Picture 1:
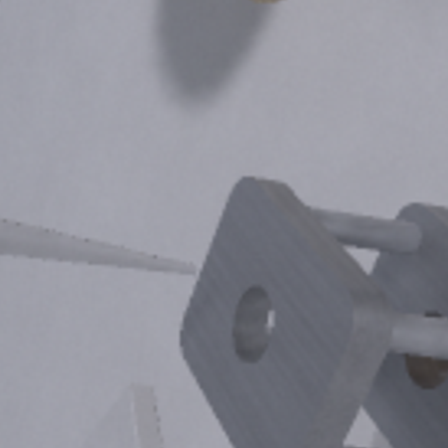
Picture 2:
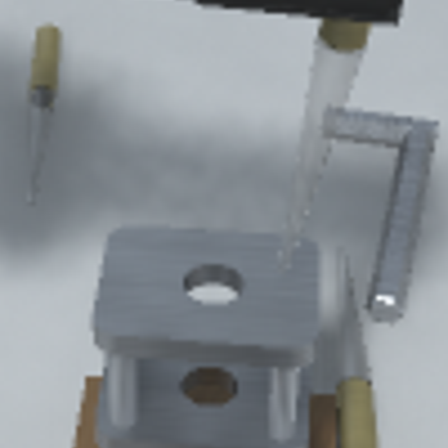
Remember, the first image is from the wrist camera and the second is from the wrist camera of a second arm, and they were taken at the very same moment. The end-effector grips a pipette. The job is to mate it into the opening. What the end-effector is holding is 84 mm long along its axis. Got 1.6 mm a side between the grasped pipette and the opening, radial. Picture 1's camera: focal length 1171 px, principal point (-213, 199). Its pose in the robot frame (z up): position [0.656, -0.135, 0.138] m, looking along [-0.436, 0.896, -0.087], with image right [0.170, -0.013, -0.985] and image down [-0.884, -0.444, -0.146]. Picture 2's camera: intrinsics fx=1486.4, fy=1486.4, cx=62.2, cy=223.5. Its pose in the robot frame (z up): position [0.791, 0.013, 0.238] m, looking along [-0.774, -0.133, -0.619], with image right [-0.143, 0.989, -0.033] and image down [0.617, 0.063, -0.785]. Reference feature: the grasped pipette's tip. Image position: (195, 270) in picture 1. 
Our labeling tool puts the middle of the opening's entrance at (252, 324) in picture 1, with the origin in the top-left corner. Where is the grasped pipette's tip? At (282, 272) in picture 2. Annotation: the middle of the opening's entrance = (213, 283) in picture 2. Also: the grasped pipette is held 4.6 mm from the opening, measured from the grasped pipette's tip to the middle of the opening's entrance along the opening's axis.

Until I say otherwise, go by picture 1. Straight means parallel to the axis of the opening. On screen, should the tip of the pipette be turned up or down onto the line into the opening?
up
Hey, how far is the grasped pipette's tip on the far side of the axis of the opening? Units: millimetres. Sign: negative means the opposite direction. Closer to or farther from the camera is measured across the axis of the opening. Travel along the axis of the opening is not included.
11
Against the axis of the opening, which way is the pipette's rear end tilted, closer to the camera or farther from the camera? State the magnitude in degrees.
8.1 degrees farther
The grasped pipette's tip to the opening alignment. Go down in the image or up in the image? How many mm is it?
7 mm down
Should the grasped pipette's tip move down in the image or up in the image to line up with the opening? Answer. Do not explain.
Down
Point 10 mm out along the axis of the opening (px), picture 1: (184, 315)
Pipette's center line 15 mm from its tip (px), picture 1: (95, 253)
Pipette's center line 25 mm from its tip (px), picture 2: (310, 161)
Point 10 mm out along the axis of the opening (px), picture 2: (215, 241)
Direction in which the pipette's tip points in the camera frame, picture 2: [-0.11, 0.79, 0.60]
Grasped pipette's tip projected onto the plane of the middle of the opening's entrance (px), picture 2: (280, 291)
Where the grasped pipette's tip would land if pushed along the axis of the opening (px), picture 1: (224, 274)
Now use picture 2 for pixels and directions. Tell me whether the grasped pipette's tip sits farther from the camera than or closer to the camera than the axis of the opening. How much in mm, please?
1 mm closer
